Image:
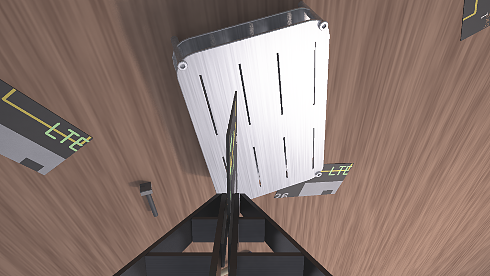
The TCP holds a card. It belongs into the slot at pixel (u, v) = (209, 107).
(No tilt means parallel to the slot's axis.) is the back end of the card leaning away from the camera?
no

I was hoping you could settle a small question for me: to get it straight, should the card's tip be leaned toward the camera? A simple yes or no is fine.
Yes

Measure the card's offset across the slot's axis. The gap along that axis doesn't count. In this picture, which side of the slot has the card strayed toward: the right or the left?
It has strayed toward the right.

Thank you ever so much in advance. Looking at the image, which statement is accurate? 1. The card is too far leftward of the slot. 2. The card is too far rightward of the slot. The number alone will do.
2

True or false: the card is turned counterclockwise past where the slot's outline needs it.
False

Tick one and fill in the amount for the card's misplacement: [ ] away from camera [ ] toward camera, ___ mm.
Toward camera, 18.7 mm

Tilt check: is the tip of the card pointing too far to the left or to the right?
right
